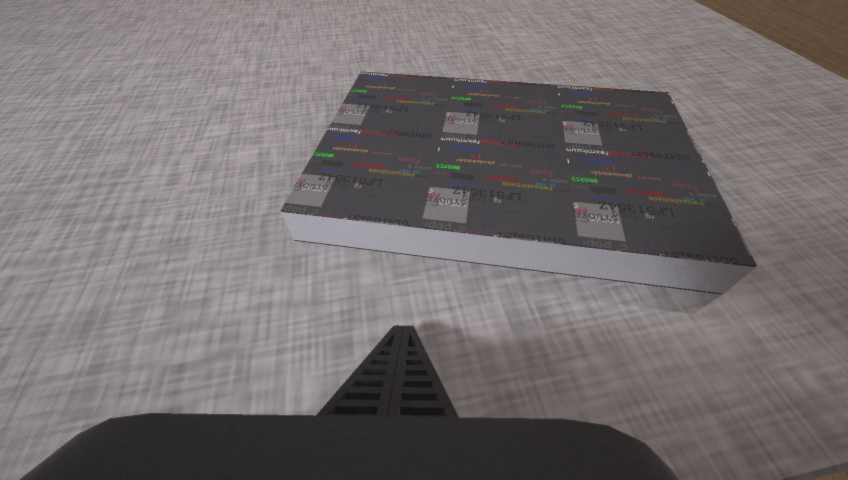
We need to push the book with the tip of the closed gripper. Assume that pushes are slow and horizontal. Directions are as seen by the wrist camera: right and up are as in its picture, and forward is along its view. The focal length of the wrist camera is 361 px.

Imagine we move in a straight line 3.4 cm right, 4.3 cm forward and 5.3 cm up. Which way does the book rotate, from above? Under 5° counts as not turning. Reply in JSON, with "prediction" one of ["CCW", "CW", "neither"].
{"prediction": "neither"}

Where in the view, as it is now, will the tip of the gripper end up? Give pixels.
(477, 200)

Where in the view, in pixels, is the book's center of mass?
(501, 158)

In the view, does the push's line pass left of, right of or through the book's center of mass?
Through it

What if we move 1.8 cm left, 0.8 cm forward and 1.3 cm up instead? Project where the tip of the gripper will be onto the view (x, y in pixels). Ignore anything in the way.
(358, 295)

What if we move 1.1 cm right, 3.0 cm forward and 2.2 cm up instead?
(432, 266)
